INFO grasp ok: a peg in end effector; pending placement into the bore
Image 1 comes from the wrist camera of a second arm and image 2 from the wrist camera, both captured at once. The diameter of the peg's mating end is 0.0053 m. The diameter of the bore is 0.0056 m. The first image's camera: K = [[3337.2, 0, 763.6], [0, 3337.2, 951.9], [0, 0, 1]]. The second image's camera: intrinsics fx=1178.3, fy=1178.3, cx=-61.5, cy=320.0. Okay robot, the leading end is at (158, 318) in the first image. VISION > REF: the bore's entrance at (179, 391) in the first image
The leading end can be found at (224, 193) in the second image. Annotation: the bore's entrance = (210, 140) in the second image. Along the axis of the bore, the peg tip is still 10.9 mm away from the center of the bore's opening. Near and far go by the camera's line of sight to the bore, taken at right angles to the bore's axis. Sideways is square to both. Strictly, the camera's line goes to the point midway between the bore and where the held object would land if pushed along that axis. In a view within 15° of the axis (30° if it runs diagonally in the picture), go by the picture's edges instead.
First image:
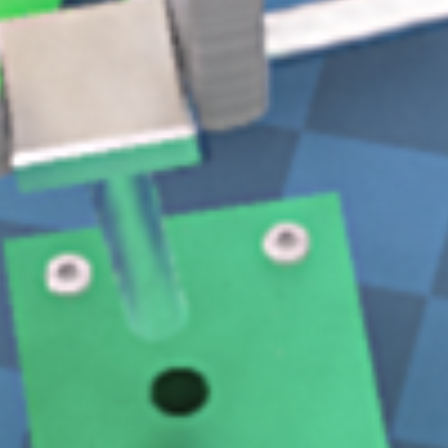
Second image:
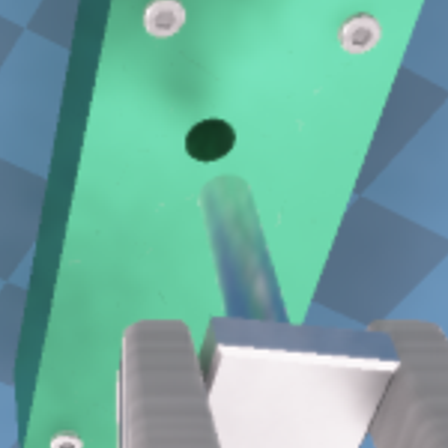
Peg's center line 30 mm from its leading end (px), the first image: (97, 100)
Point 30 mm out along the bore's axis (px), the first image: (137, 184)
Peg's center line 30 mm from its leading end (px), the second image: (277, 395)
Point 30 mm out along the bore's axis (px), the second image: (268, 314)
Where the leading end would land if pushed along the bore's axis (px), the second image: (205, 137)
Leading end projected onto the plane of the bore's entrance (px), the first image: (173, 389)

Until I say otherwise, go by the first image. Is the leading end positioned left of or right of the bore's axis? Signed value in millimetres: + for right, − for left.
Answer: -0.5

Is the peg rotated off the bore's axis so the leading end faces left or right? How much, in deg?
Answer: Right, 2°

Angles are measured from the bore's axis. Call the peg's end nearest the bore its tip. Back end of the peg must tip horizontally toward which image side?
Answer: Right
